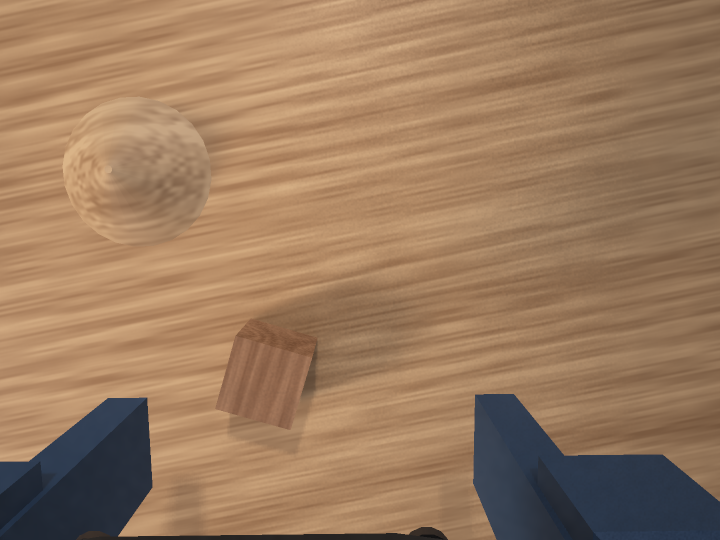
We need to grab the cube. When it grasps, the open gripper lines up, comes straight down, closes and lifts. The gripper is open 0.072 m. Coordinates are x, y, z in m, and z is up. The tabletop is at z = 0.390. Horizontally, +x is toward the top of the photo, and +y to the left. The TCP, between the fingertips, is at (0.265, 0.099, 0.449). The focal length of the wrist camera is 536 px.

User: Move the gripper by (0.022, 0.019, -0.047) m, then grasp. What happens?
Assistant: It slips out as the fingers close.
